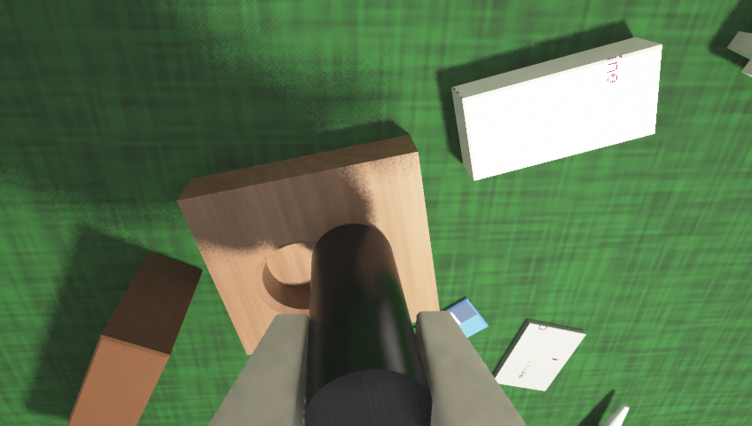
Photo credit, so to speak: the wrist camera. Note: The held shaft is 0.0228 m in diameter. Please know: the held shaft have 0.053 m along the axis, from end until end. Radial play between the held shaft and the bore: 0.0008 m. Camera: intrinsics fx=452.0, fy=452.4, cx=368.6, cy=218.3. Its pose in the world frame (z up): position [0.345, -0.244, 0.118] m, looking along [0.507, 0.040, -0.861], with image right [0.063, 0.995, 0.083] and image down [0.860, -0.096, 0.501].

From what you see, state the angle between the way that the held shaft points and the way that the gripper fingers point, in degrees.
5 deg
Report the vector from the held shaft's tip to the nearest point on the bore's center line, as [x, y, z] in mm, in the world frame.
[7.5, -14.6, 0.0]
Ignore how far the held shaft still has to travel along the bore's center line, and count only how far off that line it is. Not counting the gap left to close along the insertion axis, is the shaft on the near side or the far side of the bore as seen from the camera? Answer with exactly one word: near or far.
near
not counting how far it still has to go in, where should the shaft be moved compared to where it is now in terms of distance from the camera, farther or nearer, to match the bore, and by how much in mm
farther, 9 mm
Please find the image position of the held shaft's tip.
[352, 260]
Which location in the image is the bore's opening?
[304, 281]
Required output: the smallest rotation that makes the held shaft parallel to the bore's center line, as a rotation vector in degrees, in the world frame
[1, 4, 0]
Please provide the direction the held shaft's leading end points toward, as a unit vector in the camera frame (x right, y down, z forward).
[-0.09, -0.44, 0.89]
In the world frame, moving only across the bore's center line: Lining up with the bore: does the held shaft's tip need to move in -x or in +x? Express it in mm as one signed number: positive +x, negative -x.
7
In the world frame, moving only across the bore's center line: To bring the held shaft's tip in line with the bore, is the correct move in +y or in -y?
-y
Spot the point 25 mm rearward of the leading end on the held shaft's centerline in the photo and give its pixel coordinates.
[358, 317]
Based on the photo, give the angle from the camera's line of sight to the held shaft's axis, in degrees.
32 deg
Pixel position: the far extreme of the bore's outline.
[305, 313]
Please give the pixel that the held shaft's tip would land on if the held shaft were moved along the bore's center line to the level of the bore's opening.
[352, 255]
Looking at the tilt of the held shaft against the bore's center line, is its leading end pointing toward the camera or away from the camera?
Away
